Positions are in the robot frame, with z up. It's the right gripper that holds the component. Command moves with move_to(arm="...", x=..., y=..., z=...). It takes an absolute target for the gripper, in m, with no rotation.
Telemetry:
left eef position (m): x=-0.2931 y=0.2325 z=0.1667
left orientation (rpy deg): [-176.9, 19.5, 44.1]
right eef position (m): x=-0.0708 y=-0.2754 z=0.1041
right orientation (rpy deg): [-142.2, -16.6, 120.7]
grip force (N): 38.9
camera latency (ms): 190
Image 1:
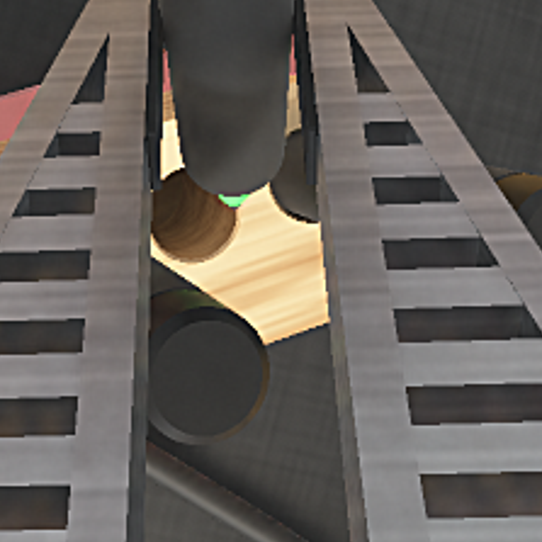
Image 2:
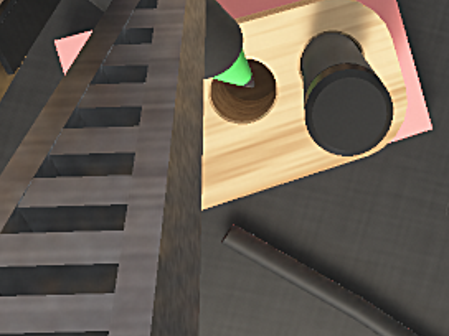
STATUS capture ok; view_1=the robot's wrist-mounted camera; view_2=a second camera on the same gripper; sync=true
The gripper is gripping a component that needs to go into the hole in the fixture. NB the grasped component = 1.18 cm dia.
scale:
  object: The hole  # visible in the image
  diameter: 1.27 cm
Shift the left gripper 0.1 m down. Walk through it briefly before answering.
Now at x=-0.2931 y=0.2325 z=0.1667
Move by x=0.0000 y=0.0000 z=-0.1000
x: -0.2931 + 0.0000 = -0.2931
y: 0.2325 + 0.0000 = 0.2325
z: 0.1667 - 0.1000 = 0.0667
So: move_to(arm="left", x=-0.2931, y=0.2325, z=0.0667)
